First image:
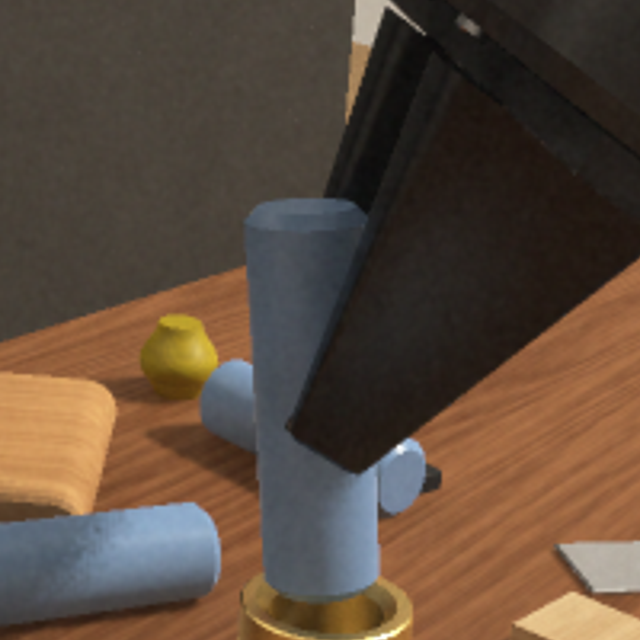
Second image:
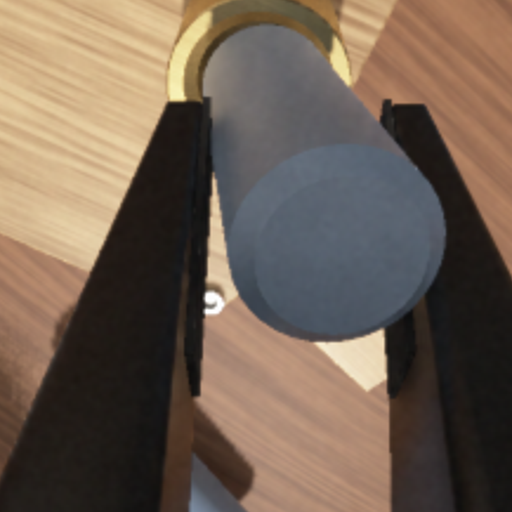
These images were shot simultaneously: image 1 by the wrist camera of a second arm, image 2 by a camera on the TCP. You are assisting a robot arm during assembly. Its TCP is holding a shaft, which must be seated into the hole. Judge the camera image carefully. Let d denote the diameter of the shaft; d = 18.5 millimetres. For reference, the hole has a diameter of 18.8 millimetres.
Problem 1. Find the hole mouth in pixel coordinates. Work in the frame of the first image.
[327, 600]
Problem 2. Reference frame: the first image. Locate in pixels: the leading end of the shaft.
[322, 586]
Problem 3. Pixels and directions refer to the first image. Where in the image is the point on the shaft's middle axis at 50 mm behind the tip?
[309, 271]
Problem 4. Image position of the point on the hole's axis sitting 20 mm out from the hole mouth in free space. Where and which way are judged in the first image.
[337, 486]
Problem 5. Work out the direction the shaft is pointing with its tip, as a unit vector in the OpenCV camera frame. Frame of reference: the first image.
[0.00, 0.90, 0.44]
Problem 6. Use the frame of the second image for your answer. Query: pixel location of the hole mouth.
[259, 85]
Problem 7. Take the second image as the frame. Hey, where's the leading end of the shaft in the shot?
[265, 84]
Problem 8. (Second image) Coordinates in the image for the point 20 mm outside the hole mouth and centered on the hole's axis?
[257, 137]
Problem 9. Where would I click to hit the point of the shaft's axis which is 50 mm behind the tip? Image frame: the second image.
[323, 214]
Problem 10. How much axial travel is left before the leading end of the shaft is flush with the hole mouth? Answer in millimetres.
2.1 mm
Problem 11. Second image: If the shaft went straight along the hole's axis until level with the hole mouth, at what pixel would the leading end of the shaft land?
[265, 79]
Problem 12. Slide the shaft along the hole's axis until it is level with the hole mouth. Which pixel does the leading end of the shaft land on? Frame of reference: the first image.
[321, 598]
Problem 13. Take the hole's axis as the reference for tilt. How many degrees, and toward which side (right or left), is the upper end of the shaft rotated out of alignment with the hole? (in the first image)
7° to the left
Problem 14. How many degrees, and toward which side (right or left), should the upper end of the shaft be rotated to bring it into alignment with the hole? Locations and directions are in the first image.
7° to the right
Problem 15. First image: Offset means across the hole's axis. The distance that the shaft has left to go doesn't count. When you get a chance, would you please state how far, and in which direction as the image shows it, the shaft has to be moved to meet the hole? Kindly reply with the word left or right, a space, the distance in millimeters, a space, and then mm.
right 1.1 mm
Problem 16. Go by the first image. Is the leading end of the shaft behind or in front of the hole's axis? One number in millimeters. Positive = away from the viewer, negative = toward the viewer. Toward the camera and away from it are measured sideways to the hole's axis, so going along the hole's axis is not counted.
0.7
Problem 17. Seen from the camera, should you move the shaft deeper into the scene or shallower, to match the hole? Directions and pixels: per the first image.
Shallower
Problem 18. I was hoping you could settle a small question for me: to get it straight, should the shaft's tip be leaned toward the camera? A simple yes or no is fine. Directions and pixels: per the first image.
No
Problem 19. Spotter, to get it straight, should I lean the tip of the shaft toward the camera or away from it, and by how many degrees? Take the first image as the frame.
Away from the camera, 5°
